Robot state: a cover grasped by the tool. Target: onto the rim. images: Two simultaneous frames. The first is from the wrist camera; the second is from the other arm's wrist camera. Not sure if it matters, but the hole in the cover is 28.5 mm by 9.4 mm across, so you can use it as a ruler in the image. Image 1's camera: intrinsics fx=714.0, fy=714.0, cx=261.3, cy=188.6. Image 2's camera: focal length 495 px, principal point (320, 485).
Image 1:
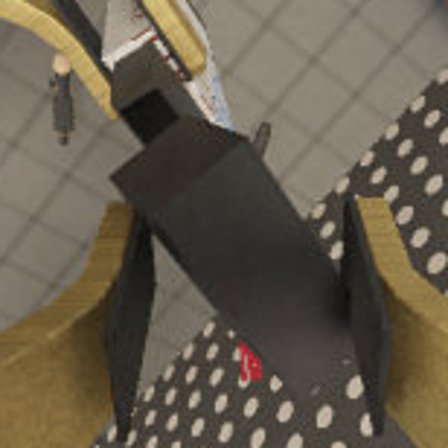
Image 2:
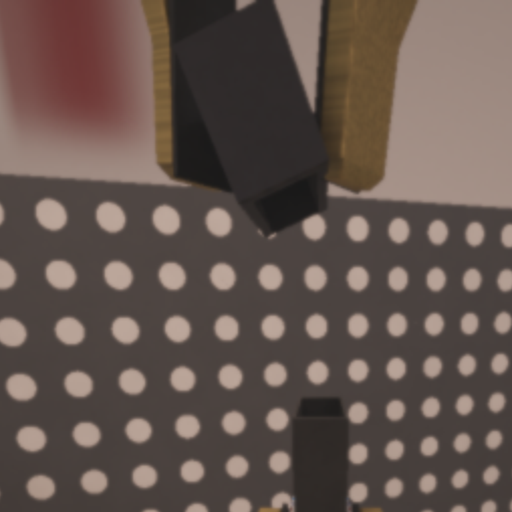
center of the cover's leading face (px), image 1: (214, 233)
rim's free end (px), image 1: (178, 152)
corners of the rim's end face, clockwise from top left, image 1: (109, 104), (153, 77), (240, 195), (200, 219)
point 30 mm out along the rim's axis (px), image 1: (189, 247)
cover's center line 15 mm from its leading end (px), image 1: (263, 269)
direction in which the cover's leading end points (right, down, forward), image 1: [-0.44, -0.24, 0.86]
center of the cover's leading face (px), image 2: (291, 208)
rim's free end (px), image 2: (320, 405)
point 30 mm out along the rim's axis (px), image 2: (320, 222)
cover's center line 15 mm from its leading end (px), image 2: (252, 104)
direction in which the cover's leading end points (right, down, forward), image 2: [0.38, 0.87, 0.31]
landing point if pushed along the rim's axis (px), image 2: (294, 406)
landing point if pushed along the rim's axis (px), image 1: (197, 134)
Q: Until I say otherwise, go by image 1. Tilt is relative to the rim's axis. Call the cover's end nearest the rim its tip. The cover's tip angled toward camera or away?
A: away
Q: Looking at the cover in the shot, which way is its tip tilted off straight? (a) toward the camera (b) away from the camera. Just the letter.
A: b
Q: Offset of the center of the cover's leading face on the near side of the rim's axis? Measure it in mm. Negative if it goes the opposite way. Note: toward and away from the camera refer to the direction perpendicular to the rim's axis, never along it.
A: +3.0
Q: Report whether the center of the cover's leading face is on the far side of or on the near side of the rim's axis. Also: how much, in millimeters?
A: near side, 3.0 mm
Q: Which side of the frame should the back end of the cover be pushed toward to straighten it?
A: Left
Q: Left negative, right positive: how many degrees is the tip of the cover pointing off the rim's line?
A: -19°
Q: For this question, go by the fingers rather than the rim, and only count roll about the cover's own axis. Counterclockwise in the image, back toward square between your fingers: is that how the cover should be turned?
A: No
